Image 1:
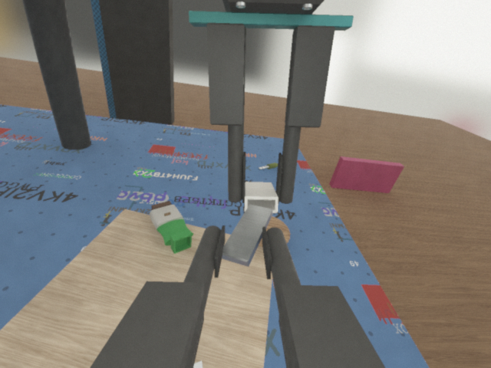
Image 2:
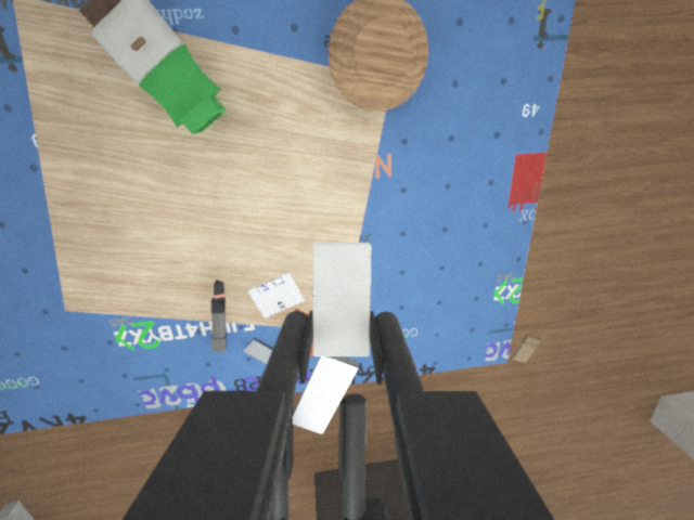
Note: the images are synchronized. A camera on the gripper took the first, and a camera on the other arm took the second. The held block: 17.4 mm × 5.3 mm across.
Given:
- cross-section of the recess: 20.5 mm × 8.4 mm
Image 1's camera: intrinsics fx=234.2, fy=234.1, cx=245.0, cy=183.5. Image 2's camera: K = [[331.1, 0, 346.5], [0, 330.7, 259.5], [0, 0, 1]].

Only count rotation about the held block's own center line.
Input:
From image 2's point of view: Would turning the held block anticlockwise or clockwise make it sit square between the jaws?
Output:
Anticlockwise
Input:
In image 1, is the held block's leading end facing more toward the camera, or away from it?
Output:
Away
